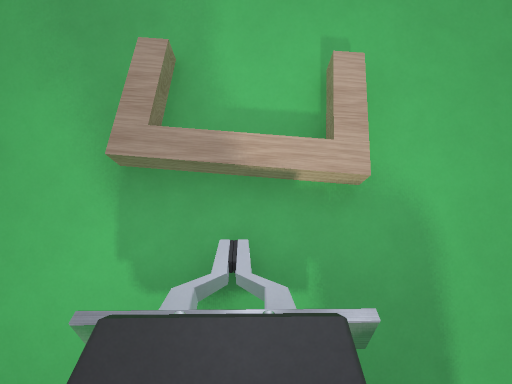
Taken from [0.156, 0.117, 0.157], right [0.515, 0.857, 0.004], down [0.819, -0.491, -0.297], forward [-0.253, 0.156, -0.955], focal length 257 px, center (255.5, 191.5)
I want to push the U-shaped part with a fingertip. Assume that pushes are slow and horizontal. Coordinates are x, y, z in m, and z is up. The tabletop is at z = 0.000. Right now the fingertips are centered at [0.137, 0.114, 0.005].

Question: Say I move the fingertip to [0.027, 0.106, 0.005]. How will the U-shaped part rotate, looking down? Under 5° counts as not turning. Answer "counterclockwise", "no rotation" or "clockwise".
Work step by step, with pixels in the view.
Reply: The push goes from [234, 245] to [143, 111].
In the view, it goes mostly up.
The center of mass is at [242, 125].
The push's line passes left of the center of mass.
Pushing up, left of the center of mass, turns it clockwise.
Answer: clockwise
